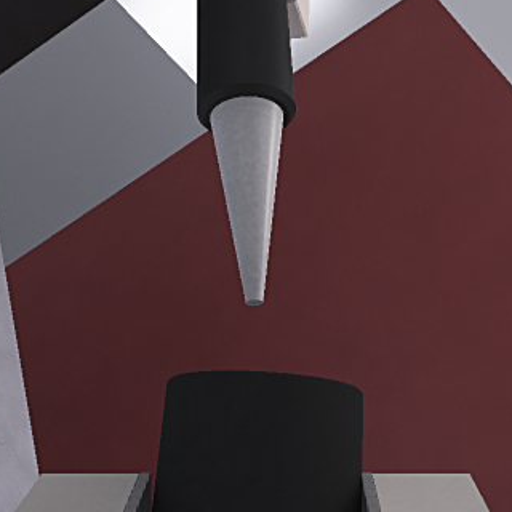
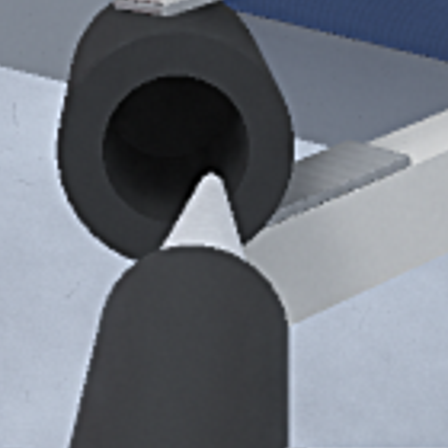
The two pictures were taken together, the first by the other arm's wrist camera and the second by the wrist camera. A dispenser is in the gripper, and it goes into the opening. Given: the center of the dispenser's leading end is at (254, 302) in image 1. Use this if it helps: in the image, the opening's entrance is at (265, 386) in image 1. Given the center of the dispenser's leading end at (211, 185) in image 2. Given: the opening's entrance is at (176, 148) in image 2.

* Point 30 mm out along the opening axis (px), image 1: (278, 171)
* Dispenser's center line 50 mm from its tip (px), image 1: (242, 14)
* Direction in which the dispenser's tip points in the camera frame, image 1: [0.06, 0.83, -0.55]
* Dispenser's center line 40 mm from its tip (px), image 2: (186, 400)
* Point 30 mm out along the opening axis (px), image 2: (186, 229)
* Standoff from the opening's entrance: 10.0 mm
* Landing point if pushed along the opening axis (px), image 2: (206, 161)
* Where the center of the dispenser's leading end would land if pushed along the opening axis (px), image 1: (248, 382)

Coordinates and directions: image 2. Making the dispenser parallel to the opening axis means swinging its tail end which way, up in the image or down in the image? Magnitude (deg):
Up, 8°

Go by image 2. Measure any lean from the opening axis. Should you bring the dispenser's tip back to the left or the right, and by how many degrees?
The left, 6°

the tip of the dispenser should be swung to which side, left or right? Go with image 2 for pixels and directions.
left

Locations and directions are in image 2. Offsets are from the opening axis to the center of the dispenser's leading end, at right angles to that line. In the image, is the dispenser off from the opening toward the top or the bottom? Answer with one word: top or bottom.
bottom

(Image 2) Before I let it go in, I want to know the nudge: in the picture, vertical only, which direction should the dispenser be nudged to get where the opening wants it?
Up

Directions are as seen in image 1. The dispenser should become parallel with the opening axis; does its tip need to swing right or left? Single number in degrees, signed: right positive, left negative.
-6

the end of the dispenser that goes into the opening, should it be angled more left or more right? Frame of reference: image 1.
left
